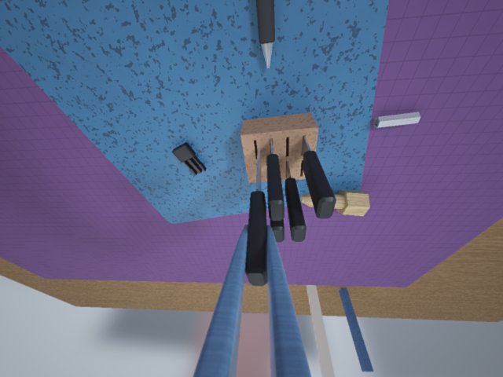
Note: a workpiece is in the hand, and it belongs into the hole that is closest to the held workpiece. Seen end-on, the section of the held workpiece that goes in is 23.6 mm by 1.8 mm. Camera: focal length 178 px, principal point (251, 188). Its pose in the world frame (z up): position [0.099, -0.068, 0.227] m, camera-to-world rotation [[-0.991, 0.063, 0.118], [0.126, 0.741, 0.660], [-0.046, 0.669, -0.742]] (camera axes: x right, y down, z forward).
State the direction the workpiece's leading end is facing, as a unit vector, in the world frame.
[0.00, 0.00, -1.00]
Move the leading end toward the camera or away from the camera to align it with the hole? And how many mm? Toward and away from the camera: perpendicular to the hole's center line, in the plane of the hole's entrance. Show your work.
Leading end at (259, 155), hole at (256, 150)
Gap along the axis ≈ 2.9 mm
Pushed straight in, it lands at (259, 154)
Its miss has a component of 3.9 px away from the camera
Scale that way ≈ 0.75 px/mm
Offset = 3.9 / 0.75 = 5.2 mm
So: 5.2 mm toward
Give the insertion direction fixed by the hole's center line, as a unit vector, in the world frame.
[0.00, 0.00, -1.00]
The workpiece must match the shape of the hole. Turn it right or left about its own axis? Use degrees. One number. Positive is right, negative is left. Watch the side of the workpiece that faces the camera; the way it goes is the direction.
1
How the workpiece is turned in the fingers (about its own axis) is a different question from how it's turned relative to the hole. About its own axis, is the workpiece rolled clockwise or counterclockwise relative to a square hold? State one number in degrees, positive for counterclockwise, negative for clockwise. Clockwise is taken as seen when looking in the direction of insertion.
7
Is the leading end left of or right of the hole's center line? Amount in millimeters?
4.3 mm right
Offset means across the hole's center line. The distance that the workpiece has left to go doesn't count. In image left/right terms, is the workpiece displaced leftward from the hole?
No
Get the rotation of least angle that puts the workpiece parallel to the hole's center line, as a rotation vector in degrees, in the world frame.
[0, 0, 0]
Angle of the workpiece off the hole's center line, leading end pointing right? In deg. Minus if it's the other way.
0
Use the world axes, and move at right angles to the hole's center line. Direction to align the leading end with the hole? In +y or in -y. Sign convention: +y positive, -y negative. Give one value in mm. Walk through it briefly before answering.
Move right ≈ -4.3 mm, along [-0.99, 0.13, 0.00]
Move away from the camera ≈ -5.2 mm, along [0.13, 0.99, 0.00]
y: -4.3 × 0.13 + -5.2 × 0.99 = -5.7 mm
So: -5.7
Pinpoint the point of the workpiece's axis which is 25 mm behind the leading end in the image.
(259, 167)
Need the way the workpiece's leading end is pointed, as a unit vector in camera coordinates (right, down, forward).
[0.05, -0.67, 0.74]
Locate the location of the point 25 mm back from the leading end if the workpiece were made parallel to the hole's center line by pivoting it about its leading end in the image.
(259, 167)
